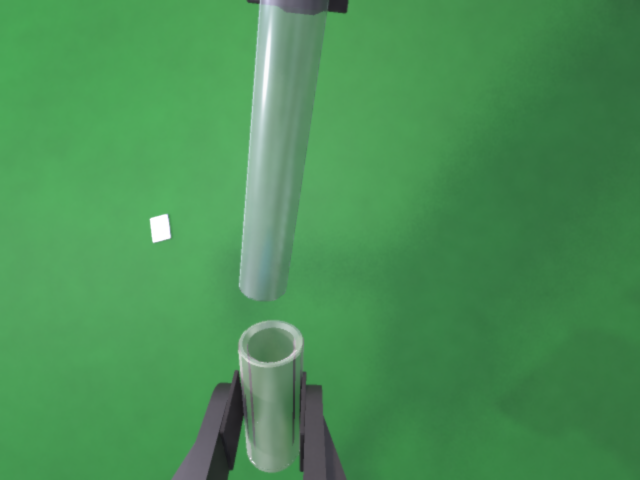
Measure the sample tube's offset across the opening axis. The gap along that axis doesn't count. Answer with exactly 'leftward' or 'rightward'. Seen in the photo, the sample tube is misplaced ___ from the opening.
leftward

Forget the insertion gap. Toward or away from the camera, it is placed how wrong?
Too far away from the camera

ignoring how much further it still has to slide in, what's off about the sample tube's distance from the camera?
it's too far

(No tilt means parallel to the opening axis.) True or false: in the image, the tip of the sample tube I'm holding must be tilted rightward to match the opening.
True
